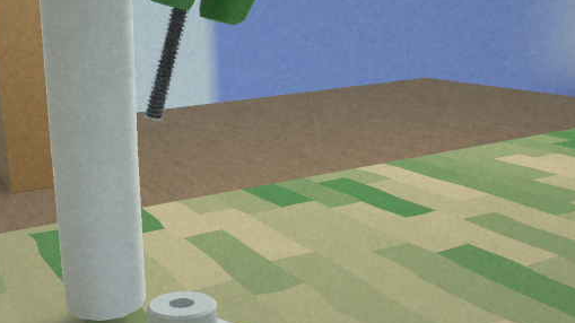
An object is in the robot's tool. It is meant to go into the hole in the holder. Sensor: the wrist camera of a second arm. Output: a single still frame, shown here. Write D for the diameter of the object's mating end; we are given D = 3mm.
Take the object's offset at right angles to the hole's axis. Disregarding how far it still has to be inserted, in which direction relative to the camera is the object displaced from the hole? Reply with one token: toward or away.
away
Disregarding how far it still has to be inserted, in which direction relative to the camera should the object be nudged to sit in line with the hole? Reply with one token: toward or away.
toward
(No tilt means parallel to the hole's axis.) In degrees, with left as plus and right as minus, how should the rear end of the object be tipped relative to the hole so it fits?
+17.1°
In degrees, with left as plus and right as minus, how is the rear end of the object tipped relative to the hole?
-17.1°
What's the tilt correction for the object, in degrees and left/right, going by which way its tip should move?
17.1° right
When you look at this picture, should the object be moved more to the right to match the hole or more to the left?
right
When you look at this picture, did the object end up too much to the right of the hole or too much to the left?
left
